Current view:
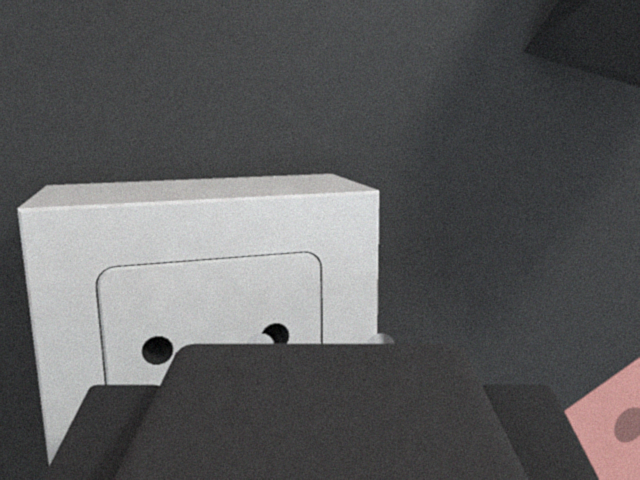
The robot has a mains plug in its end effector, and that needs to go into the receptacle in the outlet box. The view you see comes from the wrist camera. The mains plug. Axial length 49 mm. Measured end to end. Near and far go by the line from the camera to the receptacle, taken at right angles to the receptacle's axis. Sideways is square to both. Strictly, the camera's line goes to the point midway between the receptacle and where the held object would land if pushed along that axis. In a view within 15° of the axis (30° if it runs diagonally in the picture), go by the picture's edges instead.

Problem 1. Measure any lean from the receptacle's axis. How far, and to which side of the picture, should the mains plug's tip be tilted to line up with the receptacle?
17° to the left
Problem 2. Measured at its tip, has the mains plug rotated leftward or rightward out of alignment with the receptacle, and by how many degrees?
Rightward, 17°
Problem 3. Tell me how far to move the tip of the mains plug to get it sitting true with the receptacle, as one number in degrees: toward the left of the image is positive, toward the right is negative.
17°
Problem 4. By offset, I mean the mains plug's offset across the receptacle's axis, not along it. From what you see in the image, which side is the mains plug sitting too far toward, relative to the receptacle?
The right
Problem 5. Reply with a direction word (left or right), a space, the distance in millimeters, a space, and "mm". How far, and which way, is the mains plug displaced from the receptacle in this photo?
right 14 mm
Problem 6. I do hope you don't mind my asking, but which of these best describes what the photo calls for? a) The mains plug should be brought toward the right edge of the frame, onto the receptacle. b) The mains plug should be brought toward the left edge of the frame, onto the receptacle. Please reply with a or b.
b
